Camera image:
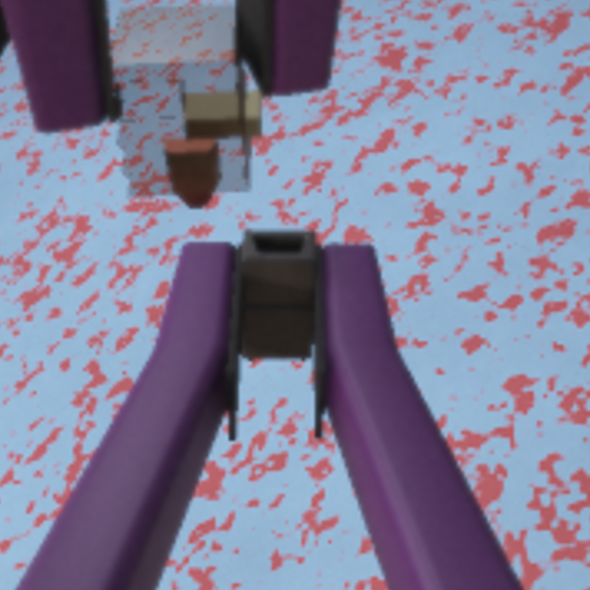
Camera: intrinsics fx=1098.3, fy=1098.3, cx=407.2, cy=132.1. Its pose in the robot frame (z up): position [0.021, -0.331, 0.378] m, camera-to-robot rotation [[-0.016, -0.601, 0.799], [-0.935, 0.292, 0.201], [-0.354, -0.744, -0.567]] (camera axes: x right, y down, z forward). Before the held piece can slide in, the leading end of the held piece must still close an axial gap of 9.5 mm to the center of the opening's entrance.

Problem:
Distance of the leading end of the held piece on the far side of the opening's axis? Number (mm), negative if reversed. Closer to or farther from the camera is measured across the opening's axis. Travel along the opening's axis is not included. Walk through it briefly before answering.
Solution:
Tip at (197, 205), opening at (279, 243)
Gap along the axis ≈ 9.5 mm
Pushed straight in, it lands at (199, 252)
Its miss has a component of 7.0 px nearer to the camera
Scale that way ≈ 4.62 px/mm
Offset = 7.0 / 4.62 = 1.5 mm
So: -1.5
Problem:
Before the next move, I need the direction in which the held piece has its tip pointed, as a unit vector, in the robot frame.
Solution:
[0.01, 0.37, -0.93]
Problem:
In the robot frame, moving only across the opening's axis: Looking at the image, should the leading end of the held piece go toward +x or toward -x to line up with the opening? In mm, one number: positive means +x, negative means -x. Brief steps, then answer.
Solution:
Move to the right ≈ 11.9 mm, along [0.11, -0.90, -0.43]
Move further from the camera ≈ 1.5 mm, along [0.99, 0.10, 0.06]
x: 11.9 × 0.11 + 1.5 × 0.99 = 2.8 mm
So: 2.8
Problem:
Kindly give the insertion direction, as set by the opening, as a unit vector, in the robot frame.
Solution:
[0.01, 0.43, -0.90]
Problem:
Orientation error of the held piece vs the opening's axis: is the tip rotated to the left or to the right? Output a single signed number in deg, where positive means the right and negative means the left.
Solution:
4
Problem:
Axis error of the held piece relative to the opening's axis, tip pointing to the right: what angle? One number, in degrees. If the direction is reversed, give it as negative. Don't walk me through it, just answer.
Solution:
4
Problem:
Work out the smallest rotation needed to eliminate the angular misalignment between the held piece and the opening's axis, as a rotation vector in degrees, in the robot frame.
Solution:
[4, 0, 0]
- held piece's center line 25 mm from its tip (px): (178, 60)
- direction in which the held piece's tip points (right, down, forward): [-0.02, 0.79, 0.61]
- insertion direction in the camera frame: [-0.09, 0.79, 0.61]
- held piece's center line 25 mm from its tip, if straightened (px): (191, 60)
